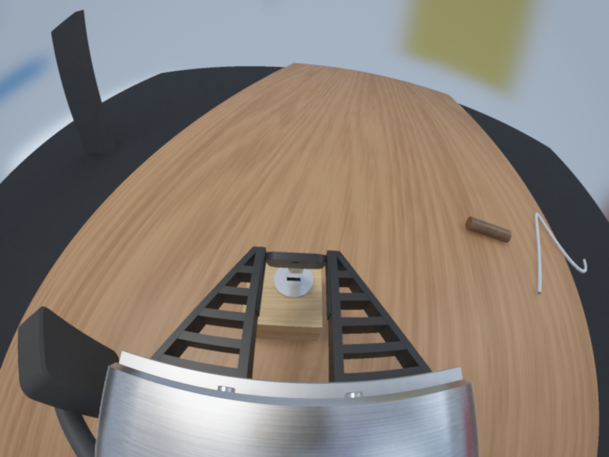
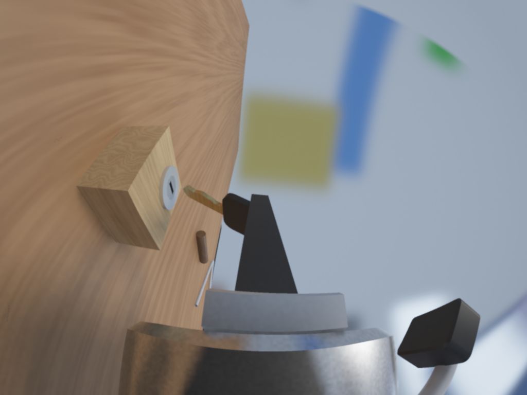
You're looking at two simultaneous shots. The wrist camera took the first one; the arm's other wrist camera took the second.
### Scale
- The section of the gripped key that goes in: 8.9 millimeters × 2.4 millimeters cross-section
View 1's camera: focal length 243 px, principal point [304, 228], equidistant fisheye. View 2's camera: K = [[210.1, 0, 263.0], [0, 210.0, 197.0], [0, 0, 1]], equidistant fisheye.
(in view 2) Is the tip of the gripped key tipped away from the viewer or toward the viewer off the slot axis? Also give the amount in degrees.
18° away

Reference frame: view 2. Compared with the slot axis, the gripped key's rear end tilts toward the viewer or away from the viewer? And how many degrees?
18° toward

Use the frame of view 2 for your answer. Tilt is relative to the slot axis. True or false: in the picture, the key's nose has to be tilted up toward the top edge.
False
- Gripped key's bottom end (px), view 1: [295, 271]
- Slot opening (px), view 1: [293, 279]
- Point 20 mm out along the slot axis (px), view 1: [294, 262]
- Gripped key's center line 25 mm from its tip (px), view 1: [295, 266]
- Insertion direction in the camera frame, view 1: [-0.06, 0.67, 0.74]
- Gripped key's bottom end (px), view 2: [184, 188]
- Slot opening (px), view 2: [171, 187]
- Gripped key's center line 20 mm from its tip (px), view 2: [210, 202]
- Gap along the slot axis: 8 mm
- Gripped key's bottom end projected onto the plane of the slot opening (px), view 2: [172, 187]
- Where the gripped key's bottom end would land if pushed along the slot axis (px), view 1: [295, 277]

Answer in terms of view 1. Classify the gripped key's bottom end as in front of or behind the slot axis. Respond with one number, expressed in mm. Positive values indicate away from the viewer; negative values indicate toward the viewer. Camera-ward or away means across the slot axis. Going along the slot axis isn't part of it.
+1

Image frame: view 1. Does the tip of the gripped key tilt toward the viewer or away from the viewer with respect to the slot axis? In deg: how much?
26° away
